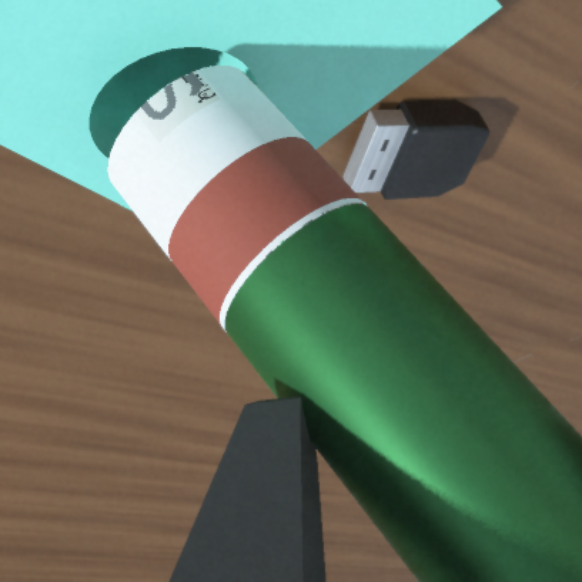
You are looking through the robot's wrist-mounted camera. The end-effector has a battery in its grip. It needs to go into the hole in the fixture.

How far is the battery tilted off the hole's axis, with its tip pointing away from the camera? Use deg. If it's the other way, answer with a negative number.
-11

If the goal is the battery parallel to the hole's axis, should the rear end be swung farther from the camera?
no

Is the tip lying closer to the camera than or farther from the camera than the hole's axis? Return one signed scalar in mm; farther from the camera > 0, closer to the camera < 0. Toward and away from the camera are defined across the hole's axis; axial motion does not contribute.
-1

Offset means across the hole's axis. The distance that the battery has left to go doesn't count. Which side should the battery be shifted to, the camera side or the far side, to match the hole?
The far side, 1 mm.

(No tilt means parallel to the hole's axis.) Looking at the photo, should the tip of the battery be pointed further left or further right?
It should be pointed further right.

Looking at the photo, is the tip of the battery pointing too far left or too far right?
It's pointing too far left.
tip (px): [179, 129]
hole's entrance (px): [176, 112]
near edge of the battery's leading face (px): [171, 79]
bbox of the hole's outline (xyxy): [89, 47, 259, 172]
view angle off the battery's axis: 60°
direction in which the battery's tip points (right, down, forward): [-0.61, -0.64, 0.48]
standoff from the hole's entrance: 4 mm
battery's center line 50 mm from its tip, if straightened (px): [298, 526]
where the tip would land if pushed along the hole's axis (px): [173, 106]
